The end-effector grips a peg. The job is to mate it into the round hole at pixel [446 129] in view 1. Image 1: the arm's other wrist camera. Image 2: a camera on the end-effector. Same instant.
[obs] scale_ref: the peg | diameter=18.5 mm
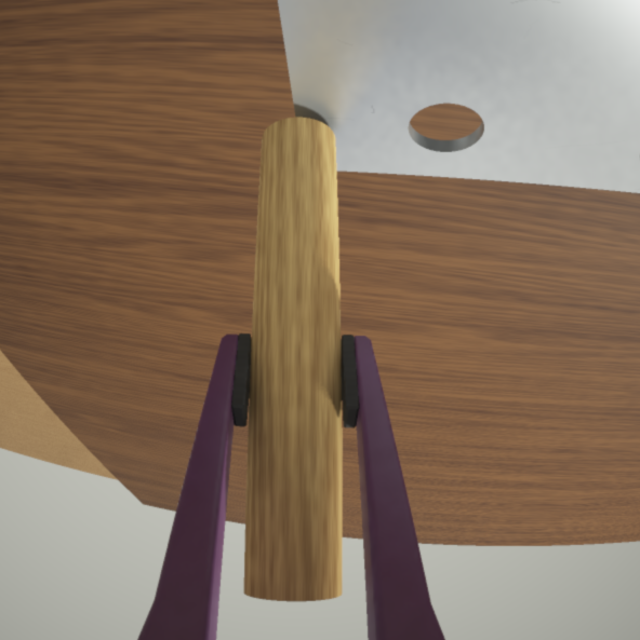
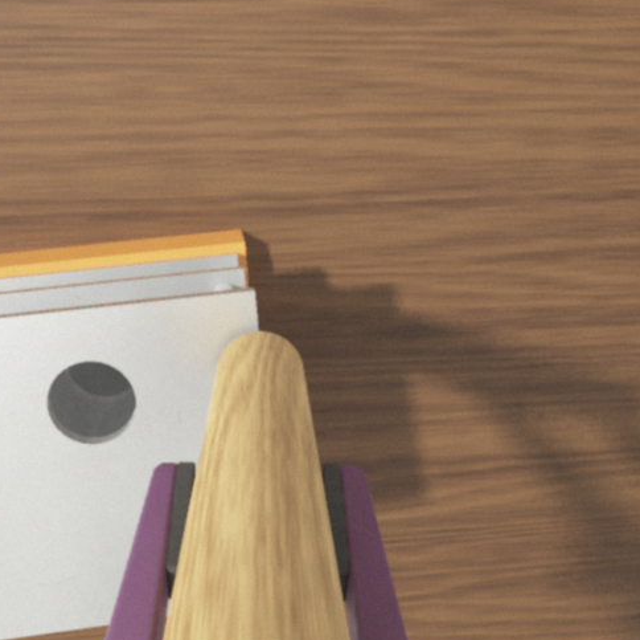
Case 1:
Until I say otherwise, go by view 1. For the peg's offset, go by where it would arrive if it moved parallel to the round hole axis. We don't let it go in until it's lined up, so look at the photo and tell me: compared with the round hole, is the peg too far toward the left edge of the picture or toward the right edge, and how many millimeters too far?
Toward the left edge, 36 mm
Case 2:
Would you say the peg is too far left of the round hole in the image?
Yes
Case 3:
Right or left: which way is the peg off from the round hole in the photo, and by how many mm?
Left, 36 mm
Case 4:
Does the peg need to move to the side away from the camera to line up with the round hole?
No
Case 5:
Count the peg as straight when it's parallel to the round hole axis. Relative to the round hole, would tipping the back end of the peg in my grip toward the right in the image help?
No
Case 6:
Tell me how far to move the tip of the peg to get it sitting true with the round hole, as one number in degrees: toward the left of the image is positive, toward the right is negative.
-6.1°
